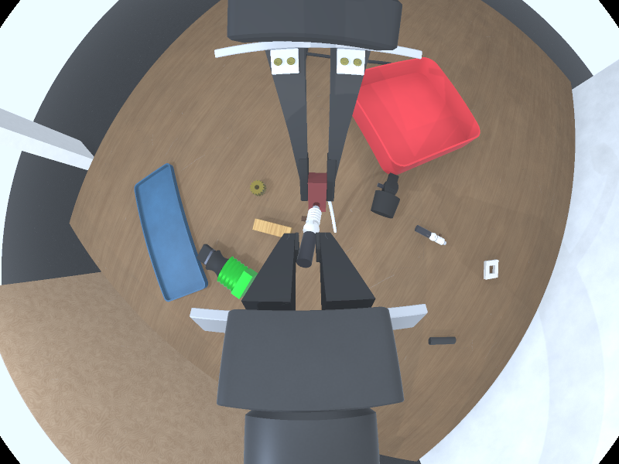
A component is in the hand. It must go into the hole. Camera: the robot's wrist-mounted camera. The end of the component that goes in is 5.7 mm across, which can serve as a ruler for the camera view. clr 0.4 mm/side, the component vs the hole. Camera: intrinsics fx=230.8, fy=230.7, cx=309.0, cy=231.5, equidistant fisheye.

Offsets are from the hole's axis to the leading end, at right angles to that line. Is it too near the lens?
Yes
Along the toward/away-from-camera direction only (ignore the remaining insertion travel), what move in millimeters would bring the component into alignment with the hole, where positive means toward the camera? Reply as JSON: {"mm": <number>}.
{"mm": -5.9}
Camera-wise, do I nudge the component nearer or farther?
farther
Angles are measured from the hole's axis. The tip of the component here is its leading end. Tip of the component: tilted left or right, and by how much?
Right by 6°
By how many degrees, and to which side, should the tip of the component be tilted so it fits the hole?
6° to the left
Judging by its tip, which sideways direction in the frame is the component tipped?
Right
